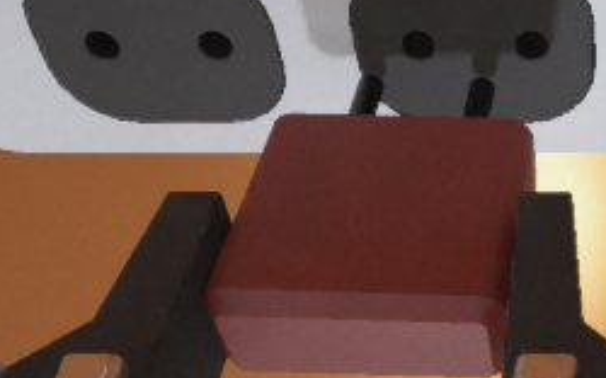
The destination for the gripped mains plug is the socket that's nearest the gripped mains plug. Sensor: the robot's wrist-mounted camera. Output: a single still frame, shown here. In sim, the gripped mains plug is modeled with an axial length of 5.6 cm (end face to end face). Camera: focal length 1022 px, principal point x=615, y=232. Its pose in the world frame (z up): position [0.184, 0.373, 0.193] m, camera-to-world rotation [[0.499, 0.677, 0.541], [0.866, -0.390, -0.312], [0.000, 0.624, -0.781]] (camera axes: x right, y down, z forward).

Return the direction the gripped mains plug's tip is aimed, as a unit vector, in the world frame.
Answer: [-0.10, 0.10, -0.99]

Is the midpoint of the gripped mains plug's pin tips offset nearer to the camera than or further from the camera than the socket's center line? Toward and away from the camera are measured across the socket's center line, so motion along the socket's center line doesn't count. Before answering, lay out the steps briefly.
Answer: Tip at x=427, y=84, socket at x=474, y=46
Gap along the axis ≈ 2.2 mm
Pushed straight in, it lands at x=429, y=76
Its miss has a component of 39.3 px further from the camera
Scale that way ≈ 4.81 px/mm
Offset = 39.3 / 4.81 = 8.2 mm
=> further

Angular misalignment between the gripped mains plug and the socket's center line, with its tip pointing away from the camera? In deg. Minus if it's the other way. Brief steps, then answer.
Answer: If it were straight, the gripped mains plug would be seen about 37° from end-on
It's seen about 40° from end-on
Its rear end leans 40 - 37 = 3° further from the camera, so its tip points nearer to the camera
=> -3

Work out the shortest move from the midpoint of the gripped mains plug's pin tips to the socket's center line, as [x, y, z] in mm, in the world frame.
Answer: [-1.1, 10.4, 0.6]

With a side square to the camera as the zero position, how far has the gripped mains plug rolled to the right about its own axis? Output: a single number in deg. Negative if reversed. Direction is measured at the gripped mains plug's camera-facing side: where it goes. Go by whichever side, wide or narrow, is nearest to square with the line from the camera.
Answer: -19

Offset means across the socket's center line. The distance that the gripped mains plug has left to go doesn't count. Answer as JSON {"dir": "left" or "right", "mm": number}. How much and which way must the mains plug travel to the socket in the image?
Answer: {"dir": "right", "mm": 6.5}

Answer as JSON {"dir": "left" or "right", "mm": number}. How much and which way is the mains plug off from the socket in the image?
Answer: {"dir": "left", "mm": 6.5}
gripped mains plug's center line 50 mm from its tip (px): x=366, y=313
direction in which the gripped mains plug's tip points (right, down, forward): [0.04, -0.73, 0.69]
